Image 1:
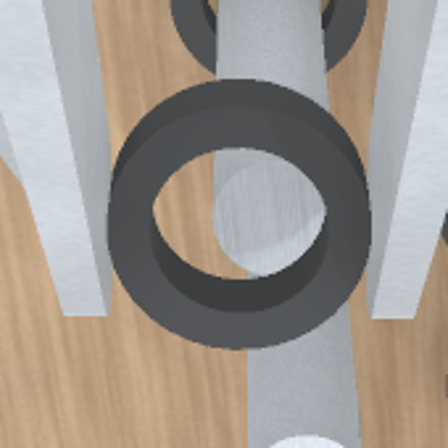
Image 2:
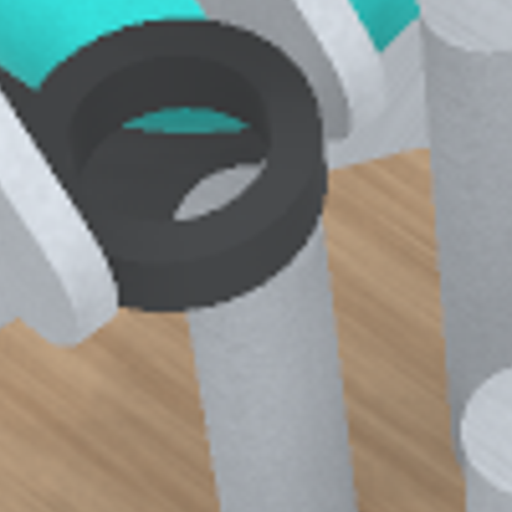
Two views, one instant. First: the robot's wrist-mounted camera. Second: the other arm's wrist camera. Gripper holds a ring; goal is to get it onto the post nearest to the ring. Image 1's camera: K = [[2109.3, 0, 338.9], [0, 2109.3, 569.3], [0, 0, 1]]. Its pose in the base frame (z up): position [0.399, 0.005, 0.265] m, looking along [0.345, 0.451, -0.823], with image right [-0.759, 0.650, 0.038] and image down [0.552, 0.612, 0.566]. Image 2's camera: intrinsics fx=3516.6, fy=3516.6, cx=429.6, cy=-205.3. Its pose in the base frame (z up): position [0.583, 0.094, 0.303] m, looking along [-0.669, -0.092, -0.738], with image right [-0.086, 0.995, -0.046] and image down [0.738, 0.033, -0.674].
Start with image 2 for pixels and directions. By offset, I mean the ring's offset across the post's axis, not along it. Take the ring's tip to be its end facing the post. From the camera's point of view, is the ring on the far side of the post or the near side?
The far side

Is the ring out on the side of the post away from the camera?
Yes

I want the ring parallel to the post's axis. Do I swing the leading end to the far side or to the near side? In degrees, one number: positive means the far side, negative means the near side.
0
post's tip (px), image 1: [275, 219]
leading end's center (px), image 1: [239, 200]
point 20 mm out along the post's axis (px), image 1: [279, 336]
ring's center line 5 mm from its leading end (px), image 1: [239, 227]
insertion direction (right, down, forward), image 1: [-0.04, -0.57, 0.82]
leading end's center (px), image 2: [178, 189]
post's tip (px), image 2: [248, 226]
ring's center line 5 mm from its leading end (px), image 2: [170, 144]
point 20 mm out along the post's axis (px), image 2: [221, 43]
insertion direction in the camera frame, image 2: [0.05, 0.67, 0.74]
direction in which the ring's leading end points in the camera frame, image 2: [0.05, 0.68, 0.73]
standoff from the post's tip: 3.8 mm
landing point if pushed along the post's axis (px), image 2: [183, 222]
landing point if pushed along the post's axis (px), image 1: [239, 180]
